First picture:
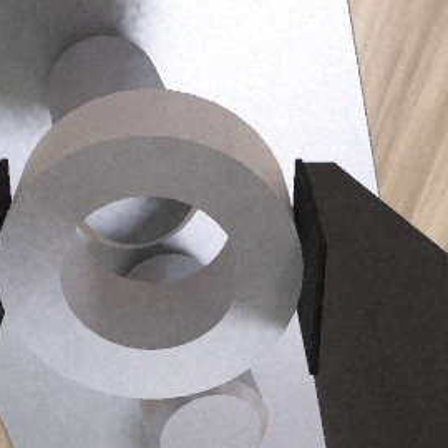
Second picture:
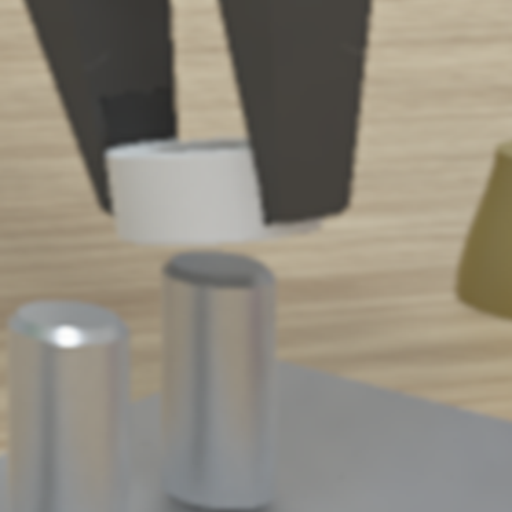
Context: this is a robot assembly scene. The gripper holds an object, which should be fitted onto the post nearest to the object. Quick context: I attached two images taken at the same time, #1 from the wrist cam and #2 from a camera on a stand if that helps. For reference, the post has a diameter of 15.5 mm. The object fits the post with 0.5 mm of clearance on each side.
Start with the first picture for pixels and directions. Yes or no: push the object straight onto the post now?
No. Swing the object's tail end 10.8° right and 3.5° to the far side, pivoting on its leading end. Shift the object 0.7 mm left and 0.7 mm to the near side. Then push it straight on.
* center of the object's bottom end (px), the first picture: (153, 214)
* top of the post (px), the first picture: (137, 192)
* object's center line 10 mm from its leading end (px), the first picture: (150, 267)
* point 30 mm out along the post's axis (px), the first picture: (197, 369)
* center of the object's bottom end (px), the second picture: (220, 232)
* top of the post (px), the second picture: (217, 263)
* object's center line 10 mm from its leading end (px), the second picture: (210, 158)
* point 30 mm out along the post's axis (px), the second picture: (217, 44)
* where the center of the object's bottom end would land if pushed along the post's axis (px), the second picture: (220, 265)
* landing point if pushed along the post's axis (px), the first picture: (146, 195)
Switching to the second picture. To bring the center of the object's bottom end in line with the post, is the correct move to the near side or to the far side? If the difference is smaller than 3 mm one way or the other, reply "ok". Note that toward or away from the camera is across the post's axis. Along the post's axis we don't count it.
ok
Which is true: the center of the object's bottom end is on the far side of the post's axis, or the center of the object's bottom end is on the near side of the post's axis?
near side
